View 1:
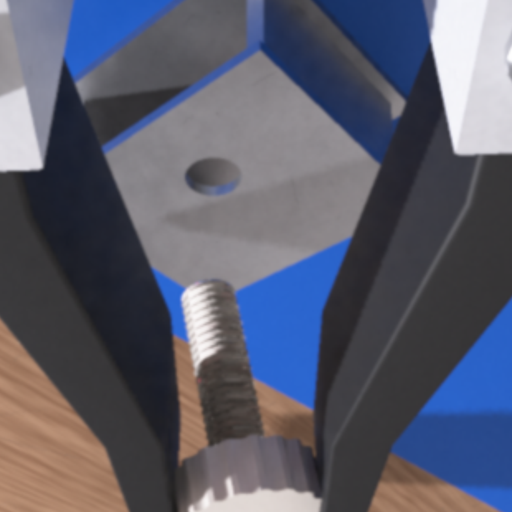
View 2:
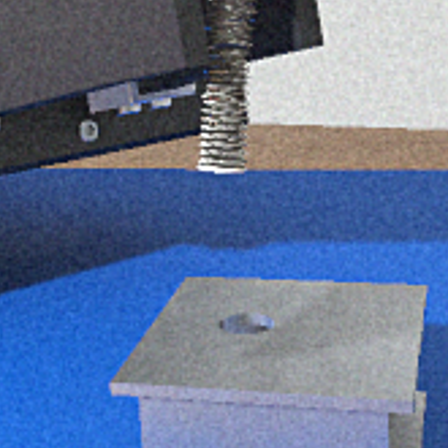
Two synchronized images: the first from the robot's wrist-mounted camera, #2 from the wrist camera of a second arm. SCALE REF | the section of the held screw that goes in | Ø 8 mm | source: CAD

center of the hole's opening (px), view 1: [213, 177]
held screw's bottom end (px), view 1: [208, 295]
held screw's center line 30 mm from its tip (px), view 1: [244, 481]
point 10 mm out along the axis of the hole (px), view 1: [212, 229]
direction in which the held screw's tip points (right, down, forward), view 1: [-0.14, -0.89, 0.43]
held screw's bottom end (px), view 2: [221, 169]
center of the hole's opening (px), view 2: [246, 323]
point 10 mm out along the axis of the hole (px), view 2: [244, 263]
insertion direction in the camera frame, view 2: [0.05, 0.96, 0.26]
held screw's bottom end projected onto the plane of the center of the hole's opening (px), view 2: [227, 317]
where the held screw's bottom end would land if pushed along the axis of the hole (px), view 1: [210, 158]

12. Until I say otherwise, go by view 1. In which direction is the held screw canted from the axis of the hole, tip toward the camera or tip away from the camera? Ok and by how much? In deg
away, 3°

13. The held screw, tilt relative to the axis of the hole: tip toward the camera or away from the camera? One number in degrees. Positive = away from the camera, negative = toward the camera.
+3

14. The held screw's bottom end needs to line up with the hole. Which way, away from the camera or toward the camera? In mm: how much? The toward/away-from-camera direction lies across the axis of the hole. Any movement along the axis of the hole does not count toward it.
away, 4.2 mm

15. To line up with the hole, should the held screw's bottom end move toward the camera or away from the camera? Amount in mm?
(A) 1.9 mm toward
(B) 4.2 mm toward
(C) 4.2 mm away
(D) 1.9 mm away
C
